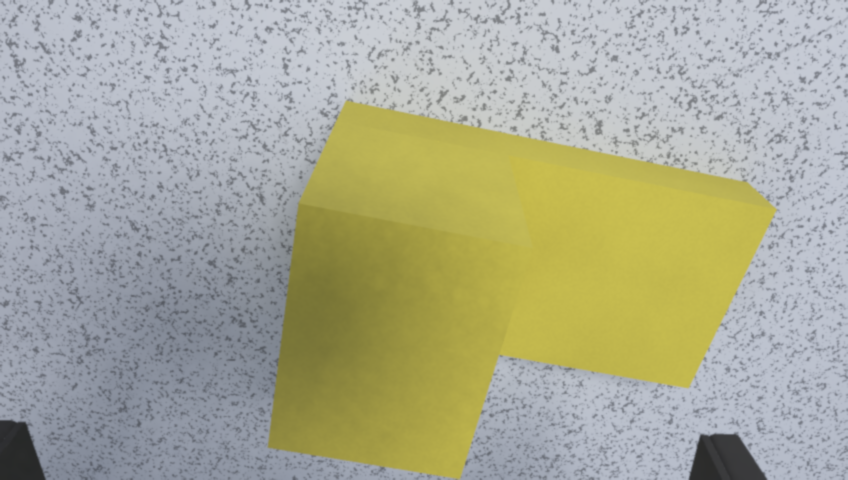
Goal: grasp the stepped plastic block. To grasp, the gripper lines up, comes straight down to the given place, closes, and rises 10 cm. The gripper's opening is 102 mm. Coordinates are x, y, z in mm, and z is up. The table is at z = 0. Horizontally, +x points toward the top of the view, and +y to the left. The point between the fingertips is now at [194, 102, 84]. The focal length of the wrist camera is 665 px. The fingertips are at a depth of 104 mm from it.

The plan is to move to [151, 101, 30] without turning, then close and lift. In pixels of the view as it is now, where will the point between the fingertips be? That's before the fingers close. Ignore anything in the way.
[395, 424]

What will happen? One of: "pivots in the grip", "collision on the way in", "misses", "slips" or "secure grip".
misses
